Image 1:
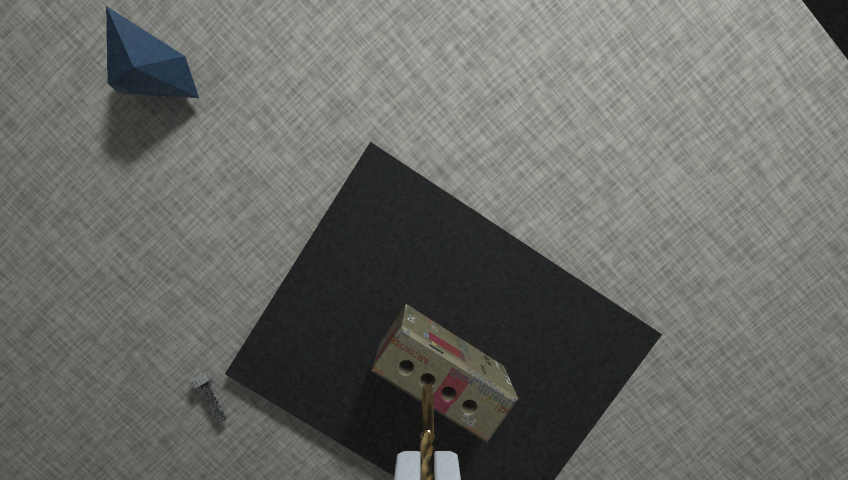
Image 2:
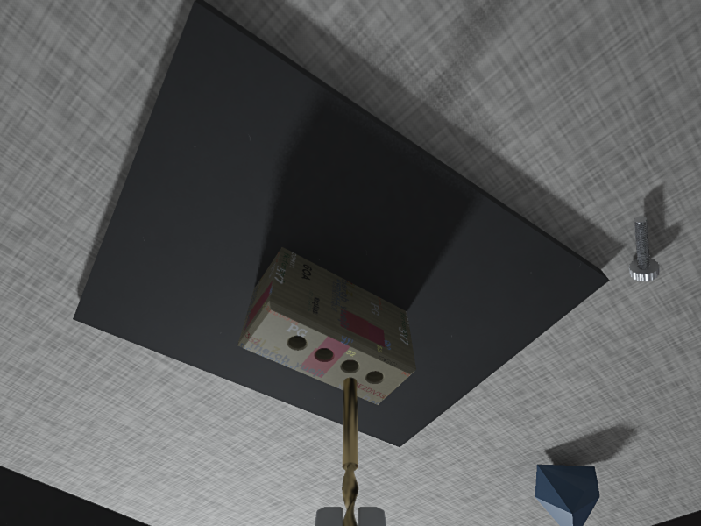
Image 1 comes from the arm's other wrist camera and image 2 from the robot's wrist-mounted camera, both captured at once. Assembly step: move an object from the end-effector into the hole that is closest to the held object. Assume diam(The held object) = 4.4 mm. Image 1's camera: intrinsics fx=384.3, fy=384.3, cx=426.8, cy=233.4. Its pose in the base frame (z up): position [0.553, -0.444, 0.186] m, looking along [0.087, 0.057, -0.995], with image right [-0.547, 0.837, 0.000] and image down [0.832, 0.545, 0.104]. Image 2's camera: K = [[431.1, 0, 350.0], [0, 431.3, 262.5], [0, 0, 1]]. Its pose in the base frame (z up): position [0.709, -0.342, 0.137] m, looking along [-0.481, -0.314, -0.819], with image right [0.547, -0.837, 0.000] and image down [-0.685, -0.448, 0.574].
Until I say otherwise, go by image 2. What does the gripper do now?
It's lined up and straight, so push it straight in.
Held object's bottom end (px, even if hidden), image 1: [427, 389]
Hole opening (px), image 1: [427, 381]
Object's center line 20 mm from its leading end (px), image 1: [427, 419]
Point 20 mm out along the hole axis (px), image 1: [427, 408]
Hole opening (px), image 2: [350, 366]
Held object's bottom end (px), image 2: [350, 380]
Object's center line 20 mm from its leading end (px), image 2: [350, 436]
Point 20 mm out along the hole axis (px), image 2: [350, 418]
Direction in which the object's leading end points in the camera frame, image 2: [0.00, -0.57, 0.82]
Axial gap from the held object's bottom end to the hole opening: 6 mm
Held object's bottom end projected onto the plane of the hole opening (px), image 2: [350, 366]
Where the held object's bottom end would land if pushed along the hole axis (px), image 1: [427, 381]
